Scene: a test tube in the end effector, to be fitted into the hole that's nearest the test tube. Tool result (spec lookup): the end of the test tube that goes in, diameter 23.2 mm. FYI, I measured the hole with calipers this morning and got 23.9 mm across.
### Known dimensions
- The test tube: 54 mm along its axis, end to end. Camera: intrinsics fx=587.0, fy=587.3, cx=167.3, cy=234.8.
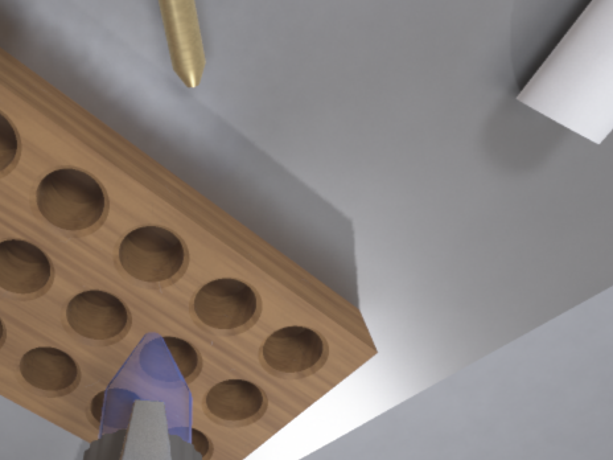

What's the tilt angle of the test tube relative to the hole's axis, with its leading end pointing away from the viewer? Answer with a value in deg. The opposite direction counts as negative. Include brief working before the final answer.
Leading end at (152, 338)
20 mm back along its center line: (148, 395)
If it were straight, that would be at (149, 387)
The difference has a component of 8.2 px away from the viewer
At about 2.79 px/mm, that's 8.2 / 2.79 = 2.9 mm
Its back end leans asin(2.9 / 20) = 8° that way, so its leading end points toward the viewer
Final answer: -8

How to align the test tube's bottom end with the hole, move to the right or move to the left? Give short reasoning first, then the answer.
Leading end at (152, 338), hole at (151, 257)
Gap along the axis ≈ 45.4 mm
Pushed straight in, it lands at (158, 258)
Its miss has a component of 7.9 px to the right
Scale that way ≈ 2.77 px/mm
Offset = 7.9 / 2.77 = 2.9 mm
Final answer: left

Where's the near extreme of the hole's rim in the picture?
(153, 228)

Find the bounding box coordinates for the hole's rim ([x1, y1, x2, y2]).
[118, 228, 183, 285]

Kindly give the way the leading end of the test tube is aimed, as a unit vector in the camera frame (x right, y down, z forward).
[0.04, -0.61, 0.79]

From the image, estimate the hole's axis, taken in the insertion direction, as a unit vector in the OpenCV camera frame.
[0.03, -0.49, 0.87]

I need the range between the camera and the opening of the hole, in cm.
21.2 cm
